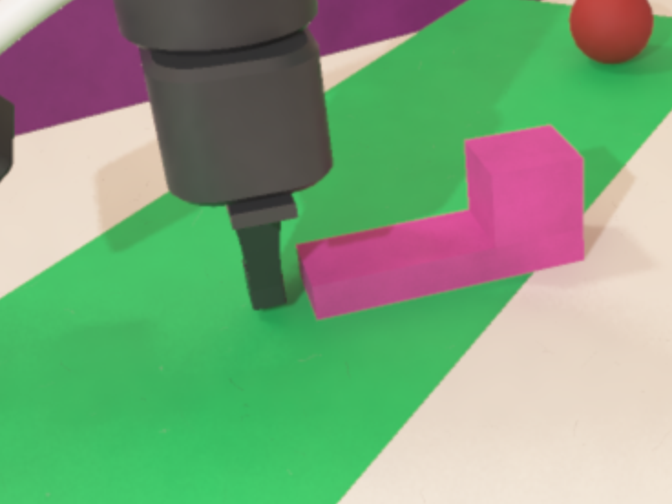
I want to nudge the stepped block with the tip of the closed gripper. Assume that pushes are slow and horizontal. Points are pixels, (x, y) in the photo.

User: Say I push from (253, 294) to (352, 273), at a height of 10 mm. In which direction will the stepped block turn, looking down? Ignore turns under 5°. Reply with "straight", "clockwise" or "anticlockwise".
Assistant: straight
